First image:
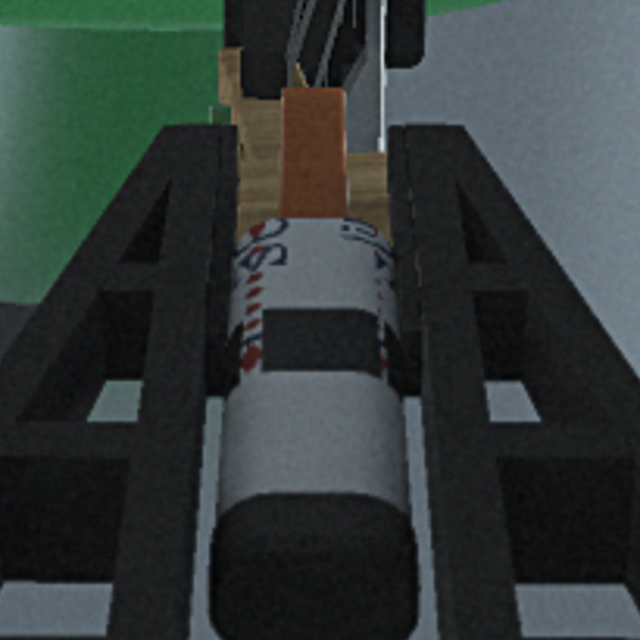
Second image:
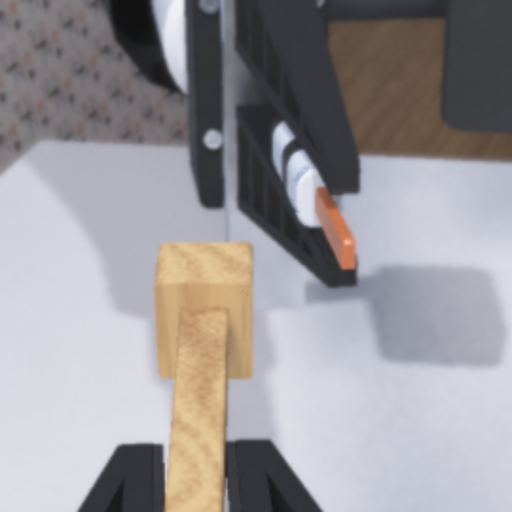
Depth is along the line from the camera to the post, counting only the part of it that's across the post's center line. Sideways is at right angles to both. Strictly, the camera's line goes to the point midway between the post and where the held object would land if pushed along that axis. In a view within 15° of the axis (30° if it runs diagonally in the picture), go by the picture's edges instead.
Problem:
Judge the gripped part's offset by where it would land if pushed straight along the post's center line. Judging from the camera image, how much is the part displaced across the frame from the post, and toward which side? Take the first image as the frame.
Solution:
0.9 mm toward the right
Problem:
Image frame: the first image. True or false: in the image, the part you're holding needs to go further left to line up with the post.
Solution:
True
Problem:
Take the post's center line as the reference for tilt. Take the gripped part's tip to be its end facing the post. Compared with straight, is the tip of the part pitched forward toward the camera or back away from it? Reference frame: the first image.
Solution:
The tip is pitched forward toward the camera.
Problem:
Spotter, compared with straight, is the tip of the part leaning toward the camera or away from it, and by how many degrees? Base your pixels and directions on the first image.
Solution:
Toward the camera, 7°
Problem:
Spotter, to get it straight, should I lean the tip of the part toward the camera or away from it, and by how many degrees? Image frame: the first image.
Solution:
Away from the camera, 7°
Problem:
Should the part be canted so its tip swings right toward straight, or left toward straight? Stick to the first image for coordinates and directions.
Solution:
Left
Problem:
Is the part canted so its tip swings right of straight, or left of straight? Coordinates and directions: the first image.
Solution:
Right
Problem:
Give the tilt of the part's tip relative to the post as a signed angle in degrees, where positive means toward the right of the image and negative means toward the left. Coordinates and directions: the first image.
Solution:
+8°
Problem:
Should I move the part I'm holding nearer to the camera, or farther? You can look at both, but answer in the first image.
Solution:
I should move it nearer.
